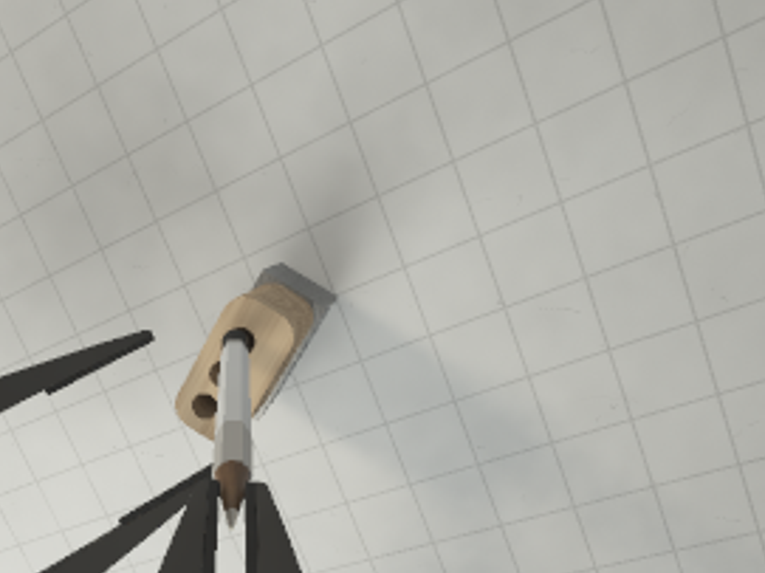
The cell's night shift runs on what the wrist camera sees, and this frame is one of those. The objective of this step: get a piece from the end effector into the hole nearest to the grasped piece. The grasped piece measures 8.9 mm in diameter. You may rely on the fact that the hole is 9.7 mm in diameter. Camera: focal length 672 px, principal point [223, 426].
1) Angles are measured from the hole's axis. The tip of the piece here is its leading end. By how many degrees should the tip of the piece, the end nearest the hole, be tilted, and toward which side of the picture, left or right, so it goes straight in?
14° to the right
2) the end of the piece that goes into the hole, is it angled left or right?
left
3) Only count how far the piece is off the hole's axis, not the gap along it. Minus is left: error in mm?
-1.8 mm
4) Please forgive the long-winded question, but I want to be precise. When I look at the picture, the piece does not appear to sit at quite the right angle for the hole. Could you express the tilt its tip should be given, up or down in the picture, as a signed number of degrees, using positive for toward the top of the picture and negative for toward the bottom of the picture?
-8°
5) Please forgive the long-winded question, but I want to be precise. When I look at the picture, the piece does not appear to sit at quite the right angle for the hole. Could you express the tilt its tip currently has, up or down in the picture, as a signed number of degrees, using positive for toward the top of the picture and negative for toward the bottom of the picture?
+8°
